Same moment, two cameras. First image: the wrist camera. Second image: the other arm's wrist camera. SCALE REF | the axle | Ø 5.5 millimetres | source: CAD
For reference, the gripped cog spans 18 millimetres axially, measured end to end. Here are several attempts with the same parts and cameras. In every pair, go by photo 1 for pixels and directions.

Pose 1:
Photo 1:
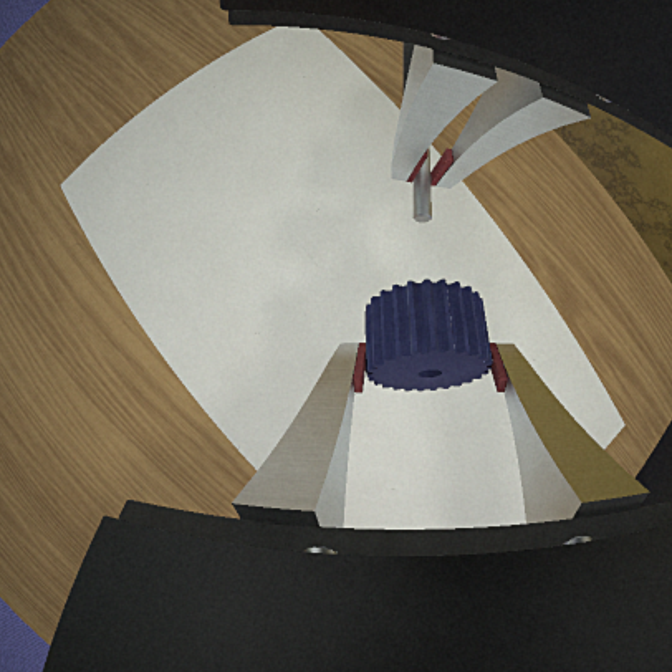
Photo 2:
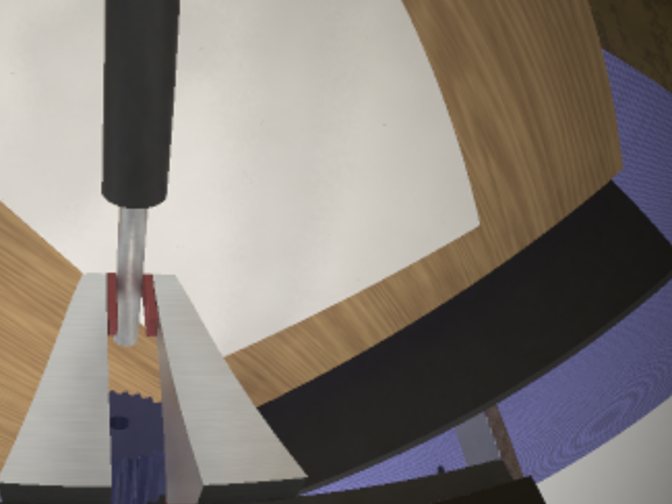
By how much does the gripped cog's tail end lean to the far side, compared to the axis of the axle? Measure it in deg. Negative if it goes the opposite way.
-14
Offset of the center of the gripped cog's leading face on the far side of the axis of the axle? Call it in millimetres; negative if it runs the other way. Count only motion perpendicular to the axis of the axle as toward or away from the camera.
-1.4

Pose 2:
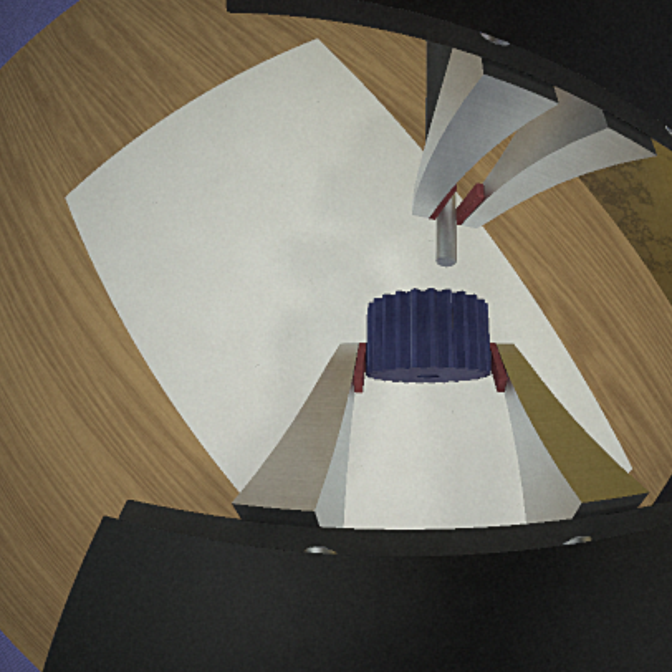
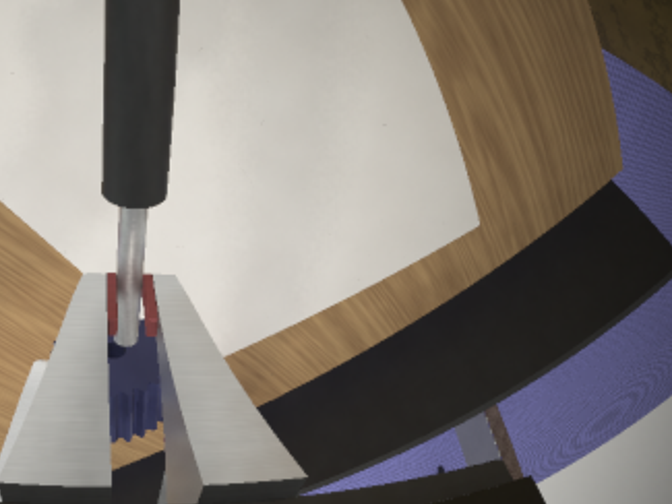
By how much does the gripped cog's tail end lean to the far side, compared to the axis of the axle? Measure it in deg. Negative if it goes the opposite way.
1
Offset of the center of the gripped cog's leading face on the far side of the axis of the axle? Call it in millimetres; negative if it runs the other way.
6.5

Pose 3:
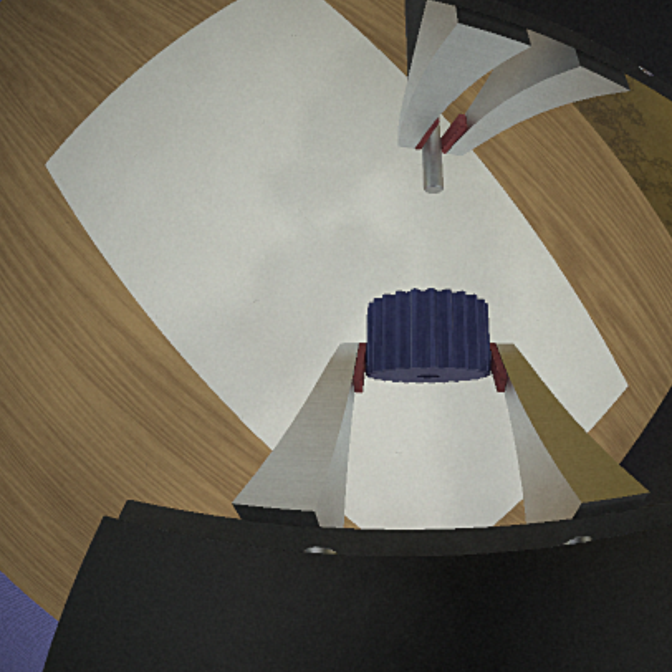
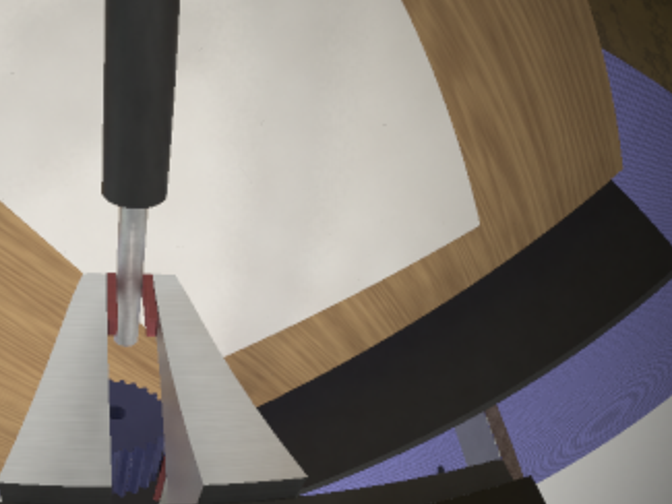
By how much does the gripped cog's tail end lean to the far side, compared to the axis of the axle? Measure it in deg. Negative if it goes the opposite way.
-10
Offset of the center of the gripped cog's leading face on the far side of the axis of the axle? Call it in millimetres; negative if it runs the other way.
4.6

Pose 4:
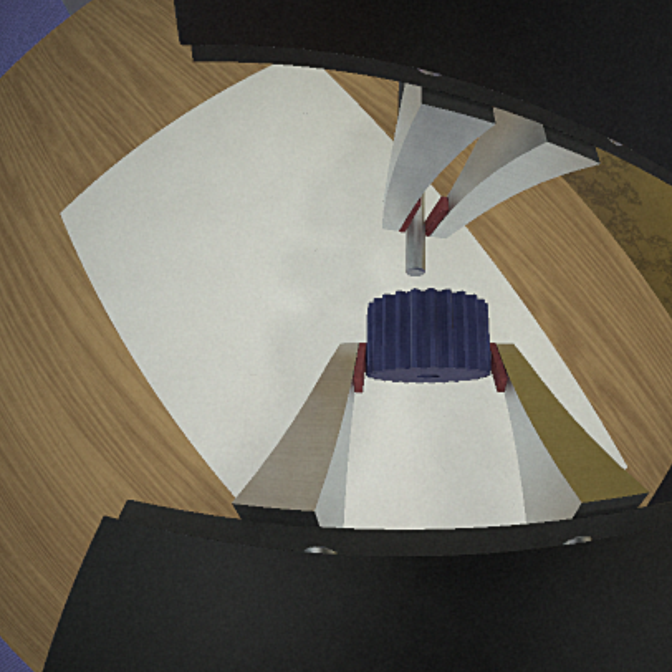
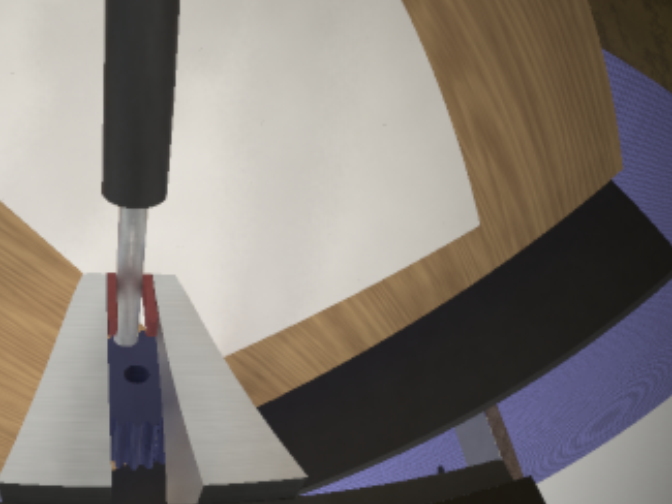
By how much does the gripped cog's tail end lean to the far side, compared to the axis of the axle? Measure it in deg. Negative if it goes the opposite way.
2
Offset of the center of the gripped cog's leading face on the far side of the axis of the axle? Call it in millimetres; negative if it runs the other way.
0.2

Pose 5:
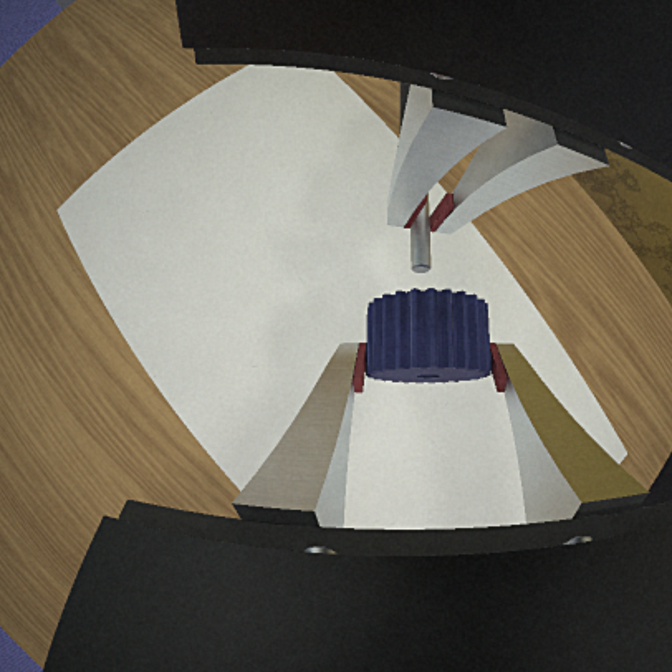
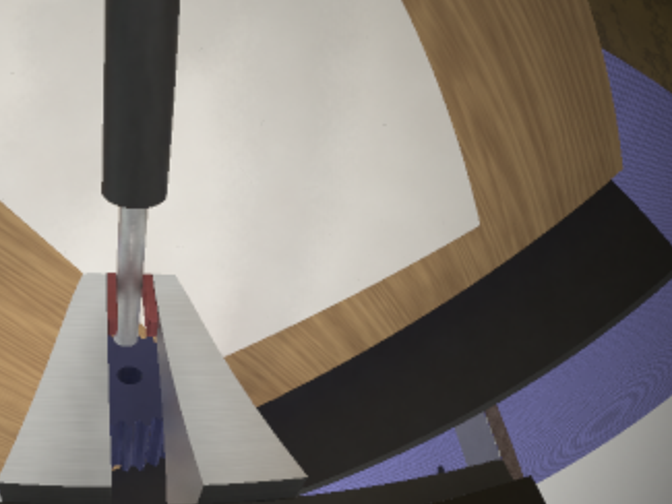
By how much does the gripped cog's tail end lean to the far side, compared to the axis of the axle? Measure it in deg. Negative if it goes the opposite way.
0
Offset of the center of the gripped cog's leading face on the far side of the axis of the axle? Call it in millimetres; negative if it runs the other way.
0.2
